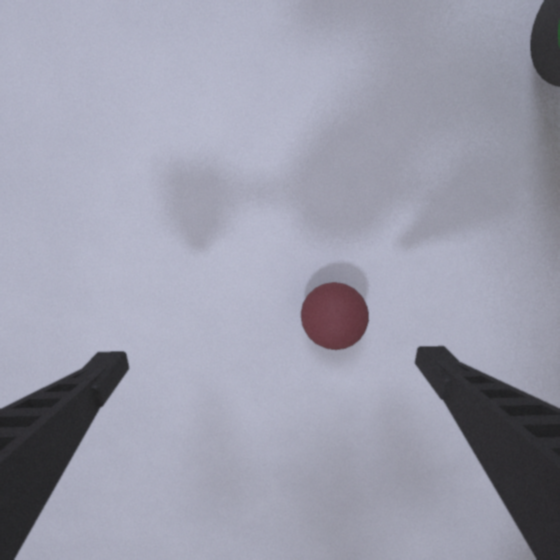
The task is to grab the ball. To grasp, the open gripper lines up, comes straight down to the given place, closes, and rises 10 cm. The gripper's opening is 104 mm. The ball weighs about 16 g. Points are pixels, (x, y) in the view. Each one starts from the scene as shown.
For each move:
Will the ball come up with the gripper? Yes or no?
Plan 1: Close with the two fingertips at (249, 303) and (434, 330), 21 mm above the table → Yes
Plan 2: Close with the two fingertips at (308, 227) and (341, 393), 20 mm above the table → Yes
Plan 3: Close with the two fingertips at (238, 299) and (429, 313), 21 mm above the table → Yes
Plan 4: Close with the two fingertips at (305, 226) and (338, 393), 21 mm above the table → Yes
